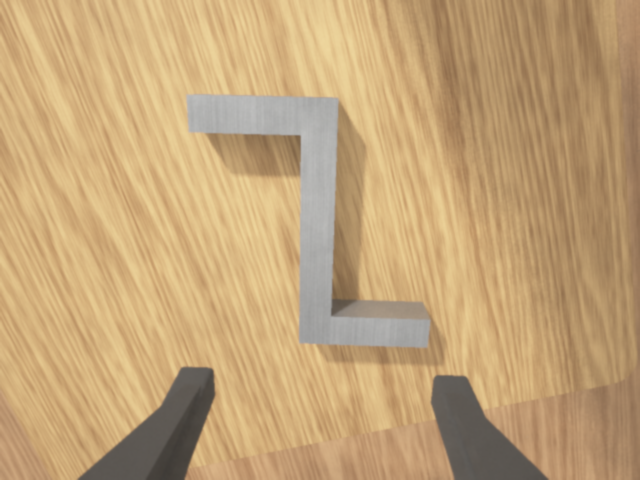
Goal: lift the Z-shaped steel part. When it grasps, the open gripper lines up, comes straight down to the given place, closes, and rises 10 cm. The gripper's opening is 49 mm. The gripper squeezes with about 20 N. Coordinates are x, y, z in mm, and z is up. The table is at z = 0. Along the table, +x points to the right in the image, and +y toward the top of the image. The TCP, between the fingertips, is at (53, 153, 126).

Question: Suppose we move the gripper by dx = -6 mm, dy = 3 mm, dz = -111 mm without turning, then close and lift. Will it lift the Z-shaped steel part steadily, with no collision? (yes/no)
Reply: yes

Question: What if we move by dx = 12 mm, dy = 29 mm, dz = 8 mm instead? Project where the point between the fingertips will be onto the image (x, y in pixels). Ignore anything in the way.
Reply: (386, 281)

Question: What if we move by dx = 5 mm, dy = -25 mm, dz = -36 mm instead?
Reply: (341, 383)

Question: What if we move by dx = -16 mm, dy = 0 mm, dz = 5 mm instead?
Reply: (251, 398)

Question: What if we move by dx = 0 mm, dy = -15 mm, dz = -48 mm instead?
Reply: (324, 335)

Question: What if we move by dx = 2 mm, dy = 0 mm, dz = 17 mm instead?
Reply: (329, 439)

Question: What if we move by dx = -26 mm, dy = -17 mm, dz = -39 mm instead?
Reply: (244, 354)
